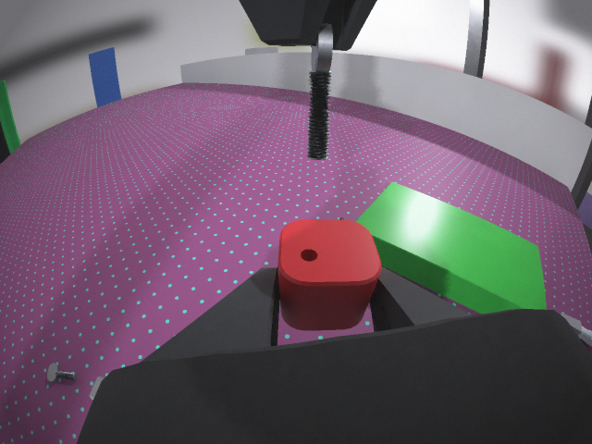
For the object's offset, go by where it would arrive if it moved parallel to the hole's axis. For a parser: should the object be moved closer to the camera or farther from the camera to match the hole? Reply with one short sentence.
It should be moved farther from the camera.

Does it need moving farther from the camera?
Yes.

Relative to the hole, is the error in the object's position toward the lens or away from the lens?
Toward the lens

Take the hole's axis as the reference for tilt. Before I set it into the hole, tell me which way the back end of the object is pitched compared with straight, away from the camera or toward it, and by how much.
Away from the camera by 9°

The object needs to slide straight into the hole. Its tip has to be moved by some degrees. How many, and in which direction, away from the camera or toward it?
9 degrees, away from the camera.
